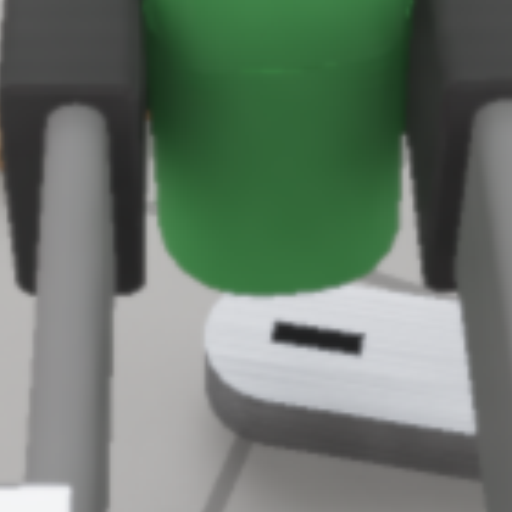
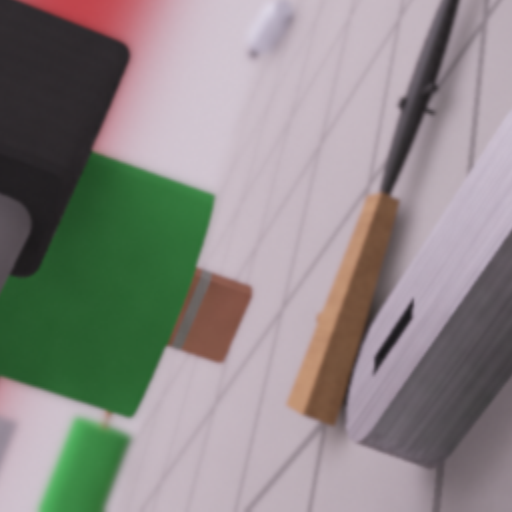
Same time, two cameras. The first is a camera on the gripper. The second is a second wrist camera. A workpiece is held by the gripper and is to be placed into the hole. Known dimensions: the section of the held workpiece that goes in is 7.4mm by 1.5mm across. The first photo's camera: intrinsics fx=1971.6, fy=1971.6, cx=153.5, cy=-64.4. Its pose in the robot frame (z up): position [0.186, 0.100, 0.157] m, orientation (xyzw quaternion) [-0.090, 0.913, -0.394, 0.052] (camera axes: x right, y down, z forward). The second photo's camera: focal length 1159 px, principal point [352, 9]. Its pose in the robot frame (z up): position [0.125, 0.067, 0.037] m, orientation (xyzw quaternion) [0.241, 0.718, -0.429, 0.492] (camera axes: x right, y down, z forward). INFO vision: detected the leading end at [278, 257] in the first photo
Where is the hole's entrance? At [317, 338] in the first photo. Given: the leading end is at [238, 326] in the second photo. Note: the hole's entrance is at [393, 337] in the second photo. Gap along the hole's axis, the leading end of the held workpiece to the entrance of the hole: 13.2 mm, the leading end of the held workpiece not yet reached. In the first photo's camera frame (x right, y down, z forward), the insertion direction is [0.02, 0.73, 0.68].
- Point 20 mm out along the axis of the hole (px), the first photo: [325, 197]
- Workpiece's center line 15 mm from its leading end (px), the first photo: [277, 141]
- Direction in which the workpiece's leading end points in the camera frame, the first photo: [0.05, 0.73, 0.68]
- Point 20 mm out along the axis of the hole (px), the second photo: [182, 259]
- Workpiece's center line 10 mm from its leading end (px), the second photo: [129, 288]
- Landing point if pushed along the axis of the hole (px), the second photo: [375, 375]
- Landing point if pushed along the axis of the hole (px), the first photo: [276, 346]
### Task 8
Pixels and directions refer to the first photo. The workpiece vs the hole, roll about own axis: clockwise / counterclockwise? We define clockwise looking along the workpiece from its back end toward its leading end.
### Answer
Counterclockwise
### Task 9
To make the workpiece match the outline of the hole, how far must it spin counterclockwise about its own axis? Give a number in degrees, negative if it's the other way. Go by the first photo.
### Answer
-16
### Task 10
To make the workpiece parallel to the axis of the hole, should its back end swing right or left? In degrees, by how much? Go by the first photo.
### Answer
1 degree right
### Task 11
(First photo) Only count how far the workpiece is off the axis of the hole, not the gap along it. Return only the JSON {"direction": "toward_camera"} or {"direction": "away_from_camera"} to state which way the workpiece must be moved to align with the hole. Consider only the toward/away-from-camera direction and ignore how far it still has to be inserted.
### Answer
{"direction": "away_from_camera"}
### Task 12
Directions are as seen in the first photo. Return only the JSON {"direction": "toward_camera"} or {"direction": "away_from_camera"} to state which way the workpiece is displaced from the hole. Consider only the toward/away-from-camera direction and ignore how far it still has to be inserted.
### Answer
{"direction": "toward_camera"}
